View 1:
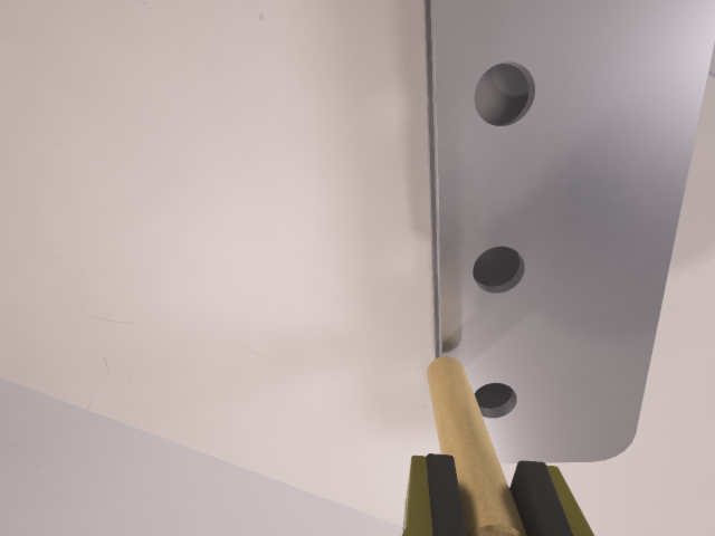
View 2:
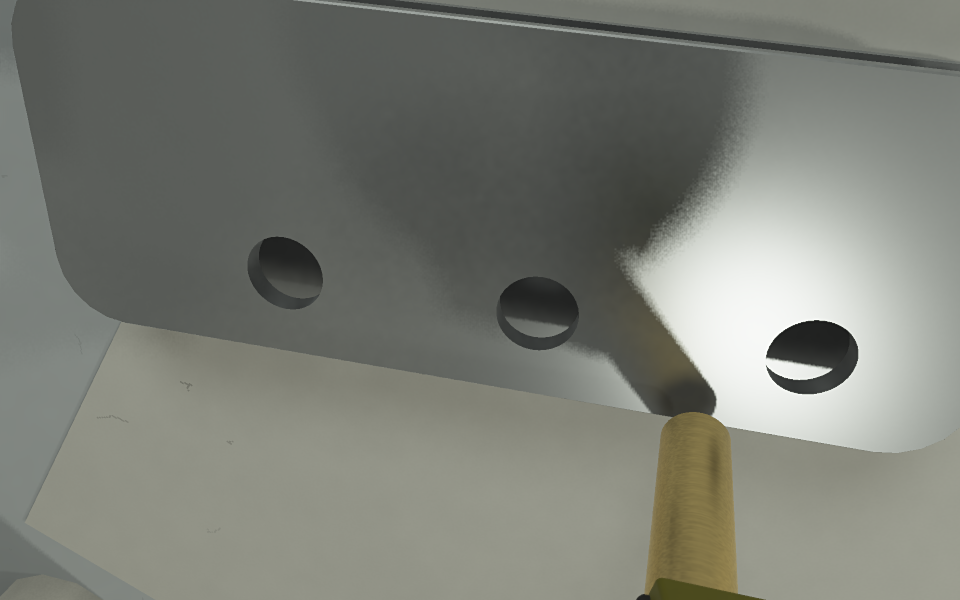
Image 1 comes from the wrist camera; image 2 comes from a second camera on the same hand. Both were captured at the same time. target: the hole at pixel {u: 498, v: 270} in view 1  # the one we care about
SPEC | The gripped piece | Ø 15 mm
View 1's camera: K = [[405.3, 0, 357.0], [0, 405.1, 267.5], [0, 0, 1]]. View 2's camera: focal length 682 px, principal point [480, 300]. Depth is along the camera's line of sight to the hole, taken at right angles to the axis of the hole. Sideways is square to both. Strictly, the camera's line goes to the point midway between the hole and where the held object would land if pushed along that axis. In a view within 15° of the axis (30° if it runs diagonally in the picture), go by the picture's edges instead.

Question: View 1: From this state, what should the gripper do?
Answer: Tilt the gripped piece's back end 2° to the left and 7° away from the viewer, pivoting on its leading end. Shift the gripped piece 32 mm to the right and 30 mm toward the viewer. Then slide it straight in.
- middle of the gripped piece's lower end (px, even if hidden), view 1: [445, 372]
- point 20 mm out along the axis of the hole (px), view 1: [514, 293]
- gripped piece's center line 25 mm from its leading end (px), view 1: [456, 410]
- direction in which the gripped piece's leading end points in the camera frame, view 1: [0.07, -0.25, 0.97]
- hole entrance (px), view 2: [537, 314]
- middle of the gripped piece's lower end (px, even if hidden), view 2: [695, 438]
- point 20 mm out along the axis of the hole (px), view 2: [528, 360]
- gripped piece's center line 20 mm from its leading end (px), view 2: [693, 497]
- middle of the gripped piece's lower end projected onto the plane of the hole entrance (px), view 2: [691, 419]
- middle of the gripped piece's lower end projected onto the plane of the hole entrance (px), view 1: [443, 362]
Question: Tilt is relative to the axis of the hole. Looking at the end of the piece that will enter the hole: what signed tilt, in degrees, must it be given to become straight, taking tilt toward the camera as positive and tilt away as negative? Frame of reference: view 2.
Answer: 2°
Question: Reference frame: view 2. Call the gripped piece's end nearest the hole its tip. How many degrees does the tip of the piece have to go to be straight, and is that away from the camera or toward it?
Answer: 2°, toward the camera
